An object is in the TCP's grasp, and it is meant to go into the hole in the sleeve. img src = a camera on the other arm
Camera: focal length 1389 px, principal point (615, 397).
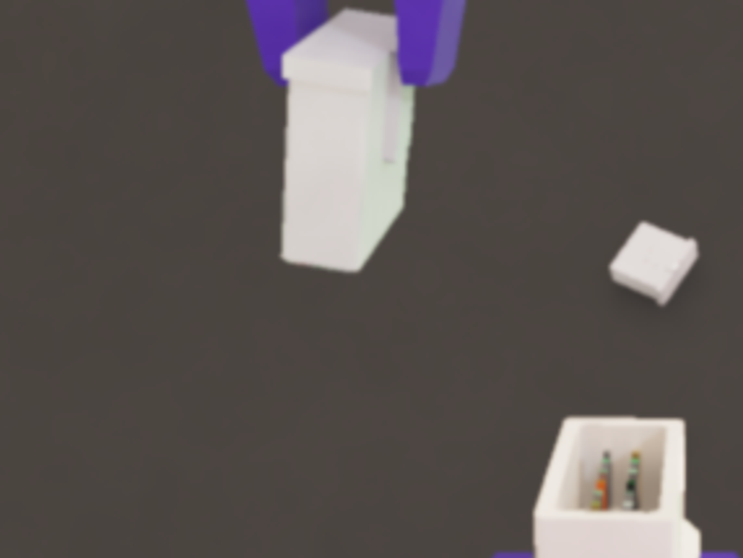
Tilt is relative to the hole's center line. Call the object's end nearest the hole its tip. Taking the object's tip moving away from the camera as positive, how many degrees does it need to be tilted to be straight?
-10°
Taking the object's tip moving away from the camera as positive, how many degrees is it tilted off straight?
10°
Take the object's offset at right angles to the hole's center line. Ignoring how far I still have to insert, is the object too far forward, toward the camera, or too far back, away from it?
It's too far back.
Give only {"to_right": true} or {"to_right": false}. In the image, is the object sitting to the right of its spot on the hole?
{"to_right": false}
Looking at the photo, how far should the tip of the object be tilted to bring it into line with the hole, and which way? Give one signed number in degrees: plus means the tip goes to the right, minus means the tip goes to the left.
7°
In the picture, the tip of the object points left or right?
left
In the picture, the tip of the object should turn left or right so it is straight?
right
